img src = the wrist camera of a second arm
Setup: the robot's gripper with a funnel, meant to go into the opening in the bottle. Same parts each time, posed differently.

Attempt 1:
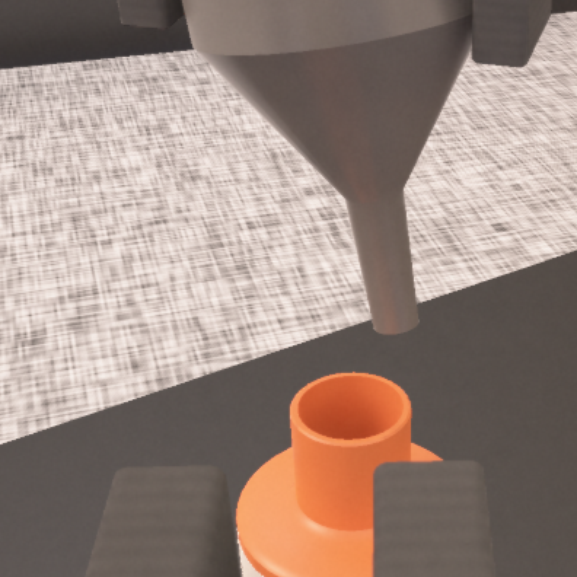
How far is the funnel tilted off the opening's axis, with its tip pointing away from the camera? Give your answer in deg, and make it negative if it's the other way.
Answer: -8
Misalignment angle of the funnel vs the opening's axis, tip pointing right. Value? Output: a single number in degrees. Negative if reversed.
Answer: 8
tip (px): (396, 324)
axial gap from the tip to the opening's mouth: 1.1 mm

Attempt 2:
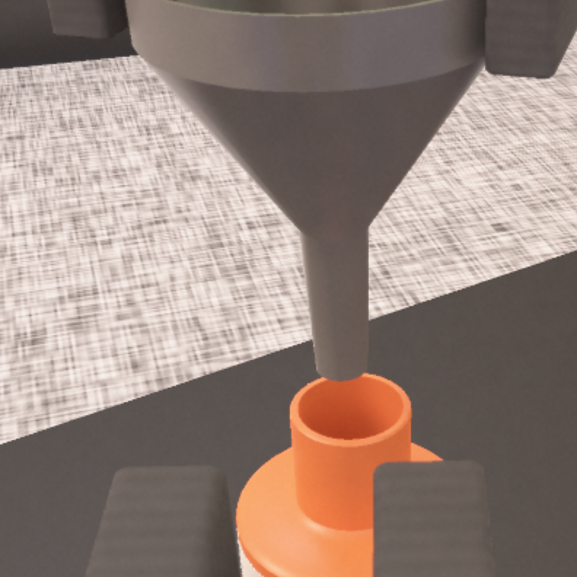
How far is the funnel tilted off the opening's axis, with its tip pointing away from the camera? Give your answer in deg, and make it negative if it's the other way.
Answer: 0
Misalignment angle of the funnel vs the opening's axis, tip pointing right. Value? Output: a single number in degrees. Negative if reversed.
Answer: 1
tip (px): (342, 366)
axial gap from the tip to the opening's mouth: 10.4 mm

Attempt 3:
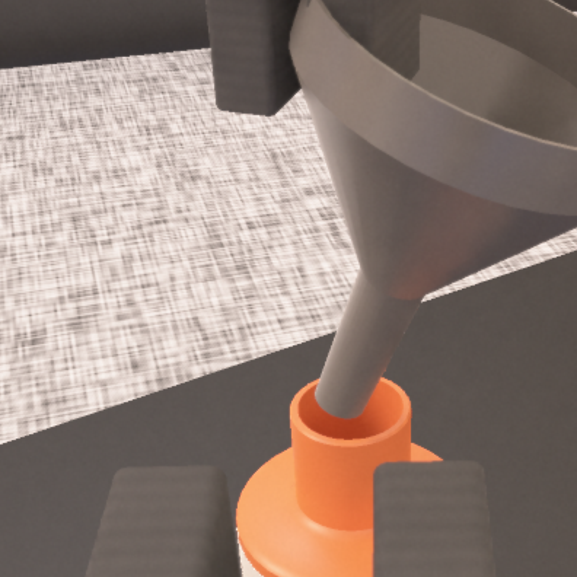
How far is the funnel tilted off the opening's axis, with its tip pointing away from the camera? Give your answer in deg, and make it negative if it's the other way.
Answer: 6
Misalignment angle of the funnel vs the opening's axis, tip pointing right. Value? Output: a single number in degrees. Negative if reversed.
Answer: -20
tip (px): (339, 400)
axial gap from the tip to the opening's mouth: 6.3 mm

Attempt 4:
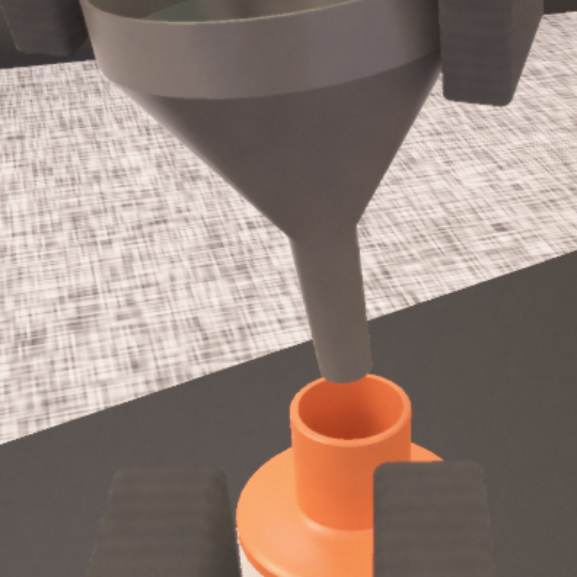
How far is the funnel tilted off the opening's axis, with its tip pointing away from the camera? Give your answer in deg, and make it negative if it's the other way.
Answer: -1
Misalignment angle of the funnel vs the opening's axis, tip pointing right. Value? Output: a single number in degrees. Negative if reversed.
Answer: 7
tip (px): (346, 368)
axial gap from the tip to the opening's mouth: 10.8 mm

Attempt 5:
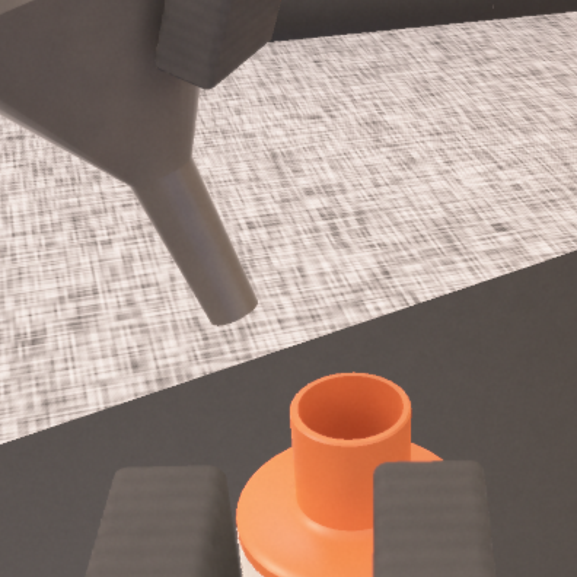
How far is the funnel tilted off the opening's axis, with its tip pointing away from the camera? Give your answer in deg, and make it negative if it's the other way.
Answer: -9
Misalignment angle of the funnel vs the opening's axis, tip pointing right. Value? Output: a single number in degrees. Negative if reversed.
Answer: 21
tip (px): (234, 311)
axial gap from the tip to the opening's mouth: 18.6 mm

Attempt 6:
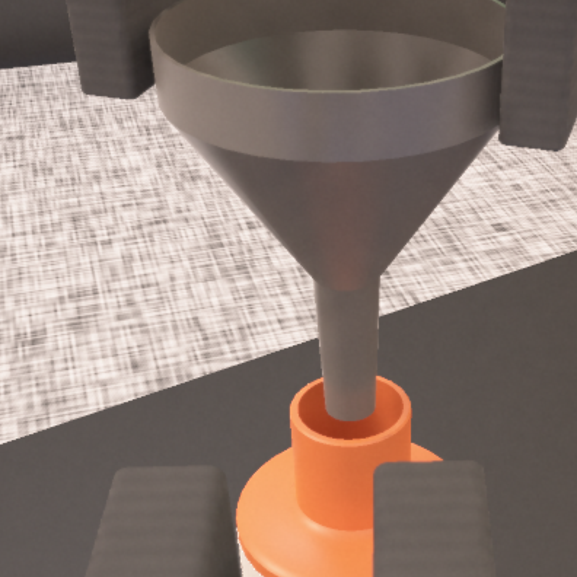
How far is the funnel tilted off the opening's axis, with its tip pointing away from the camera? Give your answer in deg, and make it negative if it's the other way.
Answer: 0
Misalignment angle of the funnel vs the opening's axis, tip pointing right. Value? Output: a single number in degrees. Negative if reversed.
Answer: 0
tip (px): (350, 405)
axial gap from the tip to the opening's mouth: 0.1 mm

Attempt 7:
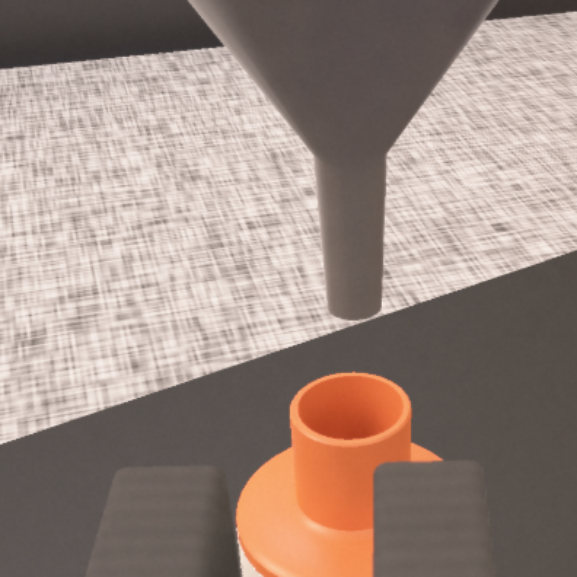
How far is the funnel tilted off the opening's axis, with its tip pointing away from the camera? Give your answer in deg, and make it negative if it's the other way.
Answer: 0
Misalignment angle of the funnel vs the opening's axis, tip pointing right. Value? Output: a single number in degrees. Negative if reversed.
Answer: 0
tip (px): (354, 305)
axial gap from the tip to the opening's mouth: 25.0 mm

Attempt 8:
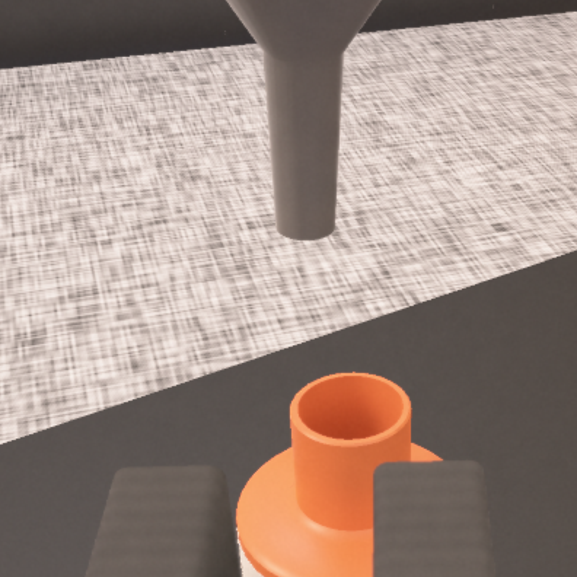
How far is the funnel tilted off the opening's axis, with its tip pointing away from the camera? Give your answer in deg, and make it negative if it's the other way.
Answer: 0
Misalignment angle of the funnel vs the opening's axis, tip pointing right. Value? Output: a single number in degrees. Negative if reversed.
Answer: -2
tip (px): (305, 226)
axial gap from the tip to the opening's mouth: 43.6 mm
